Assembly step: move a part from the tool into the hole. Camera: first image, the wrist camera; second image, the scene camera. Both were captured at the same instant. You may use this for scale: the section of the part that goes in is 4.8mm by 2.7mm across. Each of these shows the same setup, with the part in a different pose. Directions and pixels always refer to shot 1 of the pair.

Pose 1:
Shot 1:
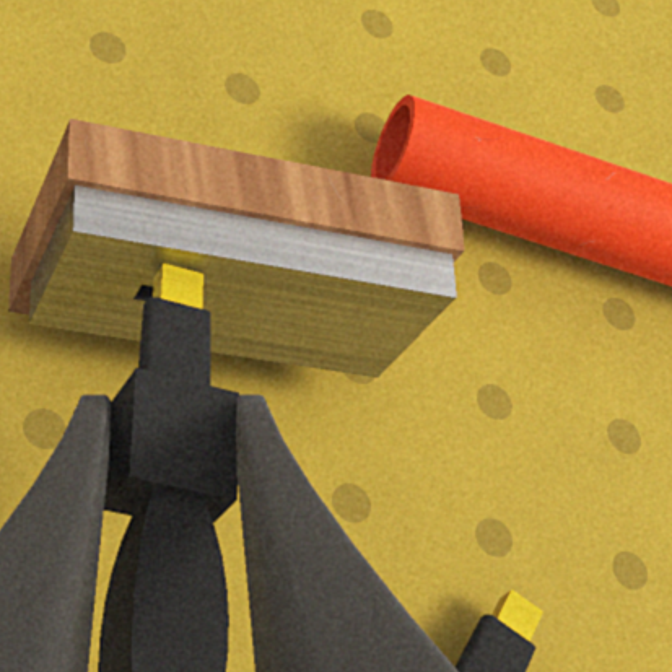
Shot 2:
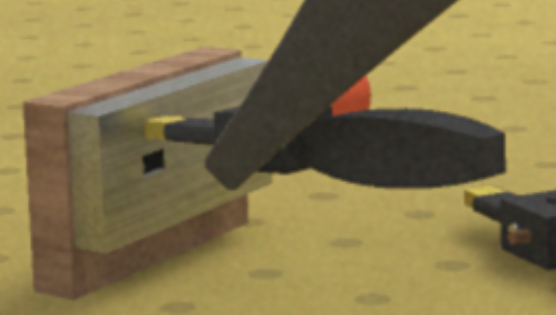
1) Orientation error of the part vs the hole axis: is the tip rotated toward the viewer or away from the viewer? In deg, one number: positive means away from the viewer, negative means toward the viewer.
4
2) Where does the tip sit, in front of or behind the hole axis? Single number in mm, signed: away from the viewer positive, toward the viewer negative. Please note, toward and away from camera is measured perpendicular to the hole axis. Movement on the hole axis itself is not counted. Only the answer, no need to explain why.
-5.1
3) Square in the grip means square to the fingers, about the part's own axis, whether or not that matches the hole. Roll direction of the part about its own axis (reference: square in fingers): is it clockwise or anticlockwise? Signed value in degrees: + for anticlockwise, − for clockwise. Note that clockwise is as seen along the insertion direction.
-22
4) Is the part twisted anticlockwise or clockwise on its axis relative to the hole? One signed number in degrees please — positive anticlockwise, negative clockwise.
-4
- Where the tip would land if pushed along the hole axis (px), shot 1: [178, 271]

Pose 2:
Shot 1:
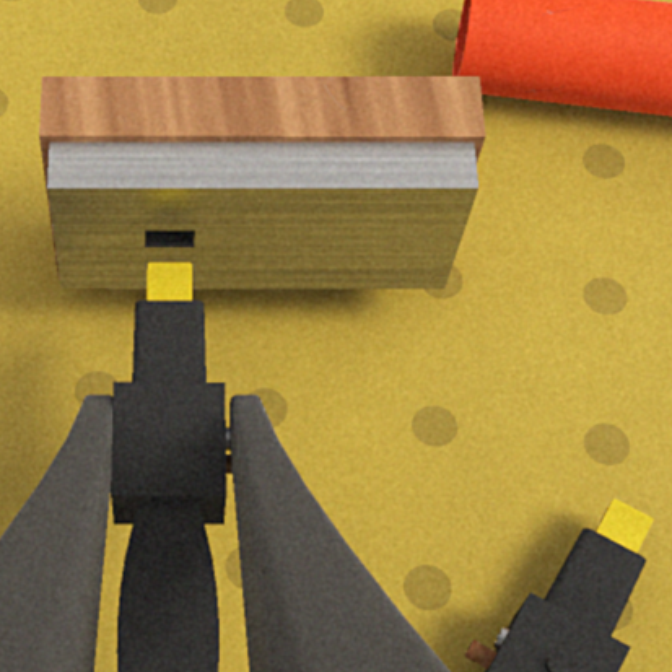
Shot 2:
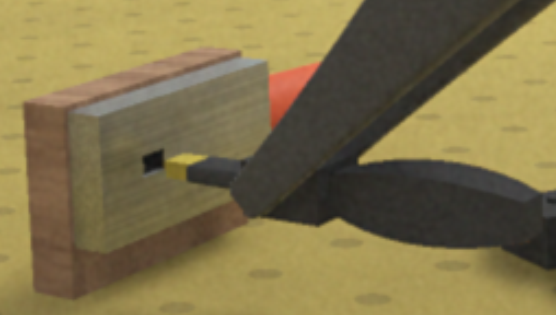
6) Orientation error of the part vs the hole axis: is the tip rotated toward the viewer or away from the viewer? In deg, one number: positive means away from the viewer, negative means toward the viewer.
0
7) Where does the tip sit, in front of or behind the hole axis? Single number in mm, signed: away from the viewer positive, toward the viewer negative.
0.0
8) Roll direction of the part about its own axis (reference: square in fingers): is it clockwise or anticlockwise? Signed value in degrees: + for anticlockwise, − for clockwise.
0
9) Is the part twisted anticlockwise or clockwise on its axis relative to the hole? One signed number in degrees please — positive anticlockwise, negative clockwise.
0
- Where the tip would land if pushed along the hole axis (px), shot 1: [169, 238]

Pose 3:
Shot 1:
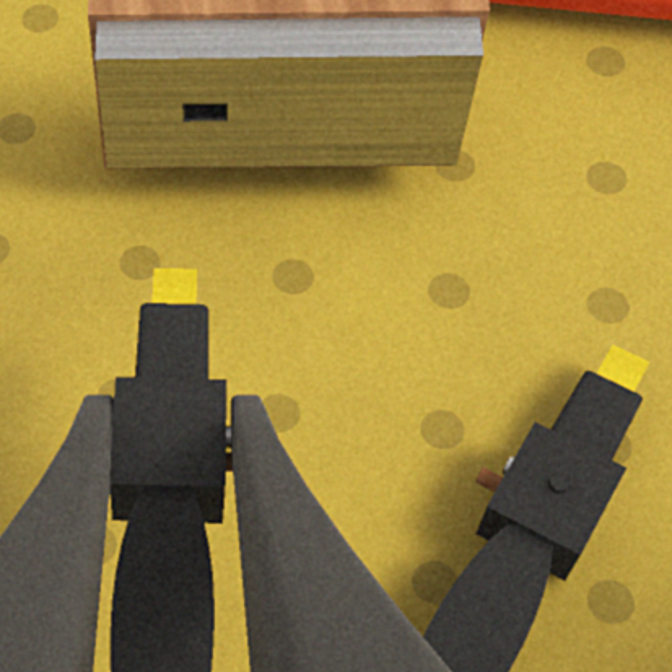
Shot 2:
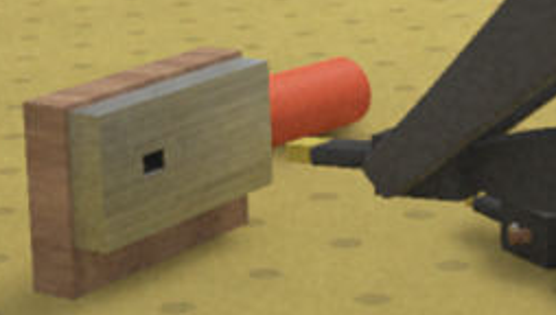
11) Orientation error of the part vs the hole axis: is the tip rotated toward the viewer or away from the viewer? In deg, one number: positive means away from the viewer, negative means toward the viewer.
3
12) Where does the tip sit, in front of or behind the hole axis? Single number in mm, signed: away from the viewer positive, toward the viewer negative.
-5.8
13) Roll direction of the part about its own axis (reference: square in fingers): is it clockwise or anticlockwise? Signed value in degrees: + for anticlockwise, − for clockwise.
0
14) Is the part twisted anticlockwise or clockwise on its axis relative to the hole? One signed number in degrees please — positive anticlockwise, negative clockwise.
-2
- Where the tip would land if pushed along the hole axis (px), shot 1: [178, 81]

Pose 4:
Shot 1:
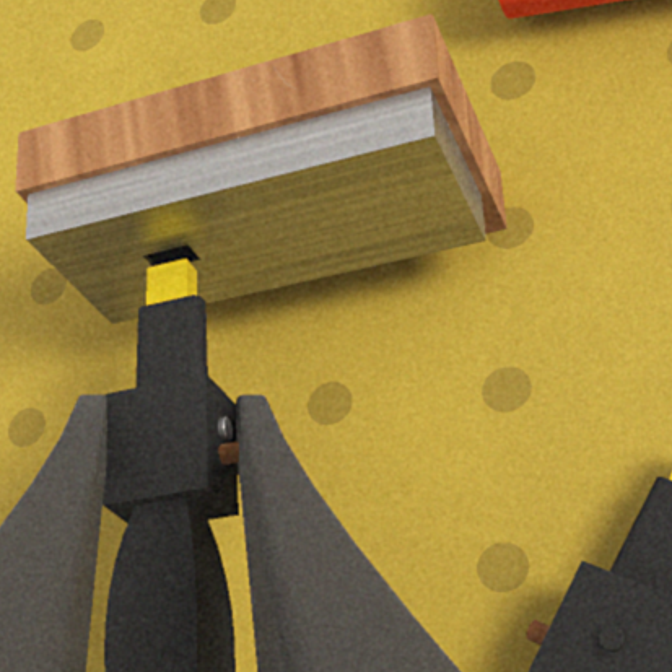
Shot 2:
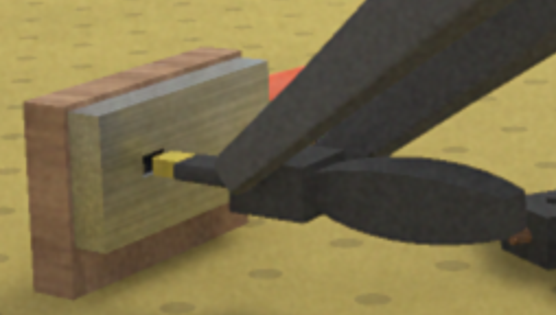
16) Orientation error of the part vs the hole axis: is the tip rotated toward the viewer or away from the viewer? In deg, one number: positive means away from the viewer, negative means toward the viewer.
0
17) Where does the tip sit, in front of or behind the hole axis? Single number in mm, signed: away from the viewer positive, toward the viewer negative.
-0.1
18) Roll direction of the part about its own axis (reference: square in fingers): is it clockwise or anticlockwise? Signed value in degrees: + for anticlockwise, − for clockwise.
25
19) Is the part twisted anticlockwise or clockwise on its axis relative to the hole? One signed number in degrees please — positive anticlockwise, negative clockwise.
0
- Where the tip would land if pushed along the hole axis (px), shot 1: [172, 257]
